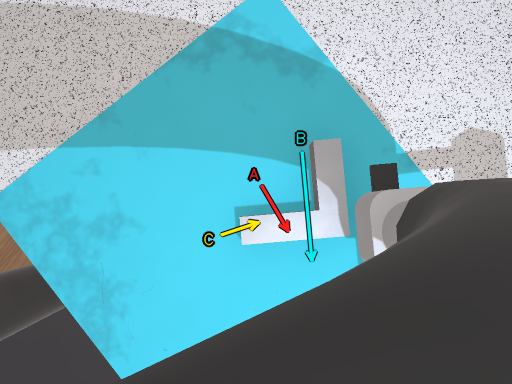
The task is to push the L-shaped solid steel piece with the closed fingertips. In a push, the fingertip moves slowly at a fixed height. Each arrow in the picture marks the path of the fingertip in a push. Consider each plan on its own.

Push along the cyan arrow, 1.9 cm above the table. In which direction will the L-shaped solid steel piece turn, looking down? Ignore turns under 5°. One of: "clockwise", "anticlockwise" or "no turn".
no turn

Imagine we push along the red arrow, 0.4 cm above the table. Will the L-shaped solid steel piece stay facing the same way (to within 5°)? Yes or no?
No
